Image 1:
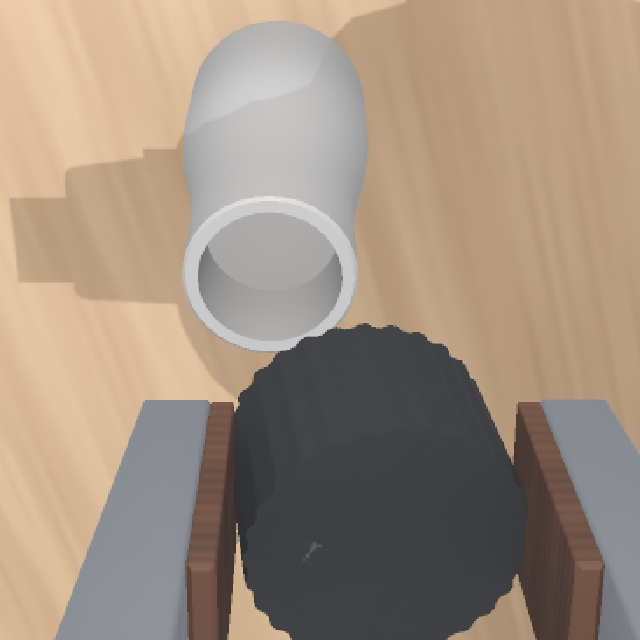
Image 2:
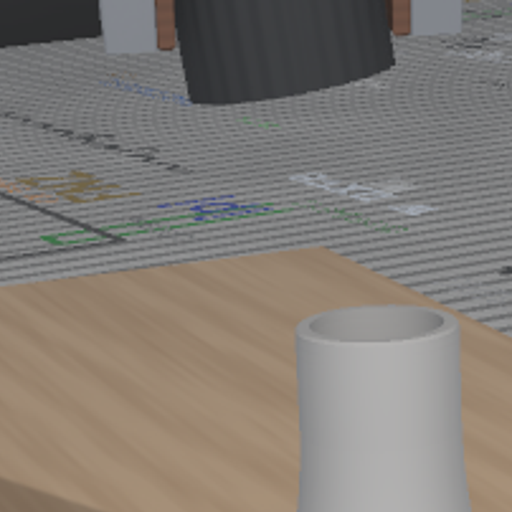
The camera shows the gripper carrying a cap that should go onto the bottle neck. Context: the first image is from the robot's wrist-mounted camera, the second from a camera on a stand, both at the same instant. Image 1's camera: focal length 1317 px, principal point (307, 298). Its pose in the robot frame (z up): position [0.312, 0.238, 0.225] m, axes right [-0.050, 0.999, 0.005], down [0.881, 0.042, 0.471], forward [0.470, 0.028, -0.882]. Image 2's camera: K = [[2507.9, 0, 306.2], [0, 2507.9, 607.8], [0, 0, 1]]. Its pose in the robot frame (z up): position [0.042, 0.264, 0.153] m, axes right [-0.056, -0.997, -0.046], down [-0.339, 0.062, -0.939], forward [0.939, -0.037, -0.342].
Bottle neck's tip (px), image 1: (270, 278)
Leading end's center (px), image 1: (356, 436)
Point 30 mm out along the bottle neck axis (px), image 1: (264, 399)
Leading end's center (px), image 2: (292, 81)
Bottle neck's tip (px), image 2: (376, 323)
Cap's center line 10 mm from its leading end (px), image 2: (279, 9)
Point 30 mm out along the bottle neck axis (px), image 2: (368, 112)
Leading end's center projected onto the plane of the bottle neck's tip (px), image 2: (303, 324)
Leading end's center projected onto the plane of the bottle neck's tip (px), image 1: (346, 291)
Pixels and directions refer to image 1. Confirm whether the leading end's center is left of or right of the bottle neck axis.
Right
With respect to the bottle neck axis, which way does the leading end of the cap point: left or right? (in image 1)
Left
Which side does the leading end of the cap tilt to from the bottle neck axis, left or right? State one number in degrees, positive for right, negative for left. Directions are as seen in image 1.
-7.5
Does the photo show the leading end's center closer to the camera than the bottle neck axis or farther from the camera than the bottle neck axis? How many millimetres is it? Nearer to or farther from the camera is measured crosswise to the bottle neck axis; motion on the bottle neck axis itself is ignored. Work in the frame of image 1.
2.1 mm farther
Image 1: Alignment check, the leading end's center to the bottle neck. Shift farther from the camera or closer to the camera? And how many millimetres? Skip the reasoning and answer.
2.1 mm closer
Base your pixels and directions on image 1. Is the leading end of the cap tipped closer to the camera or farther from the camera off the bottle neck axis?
Closer
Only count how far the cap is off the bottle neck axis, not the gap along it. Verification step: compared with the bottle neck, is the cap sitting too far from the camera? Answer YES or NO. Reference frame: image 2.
YES
